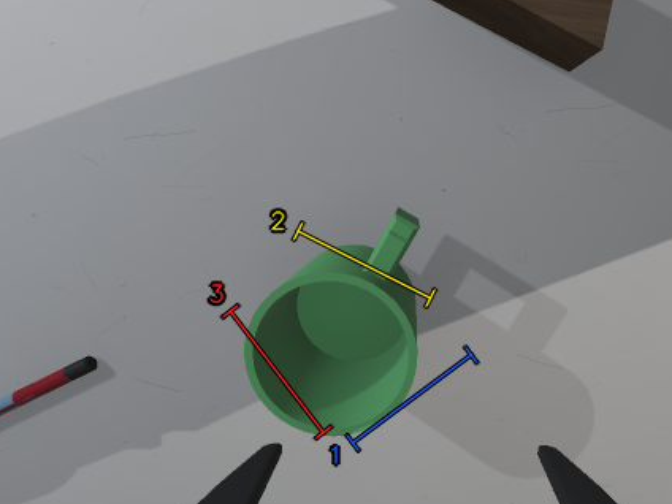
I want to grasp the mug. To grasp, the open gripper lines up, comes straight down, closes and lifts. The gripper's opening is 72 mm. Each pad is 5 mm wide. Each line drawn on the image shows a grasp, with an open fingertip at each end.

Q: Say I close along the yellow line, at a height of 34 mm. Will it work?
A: Yes.
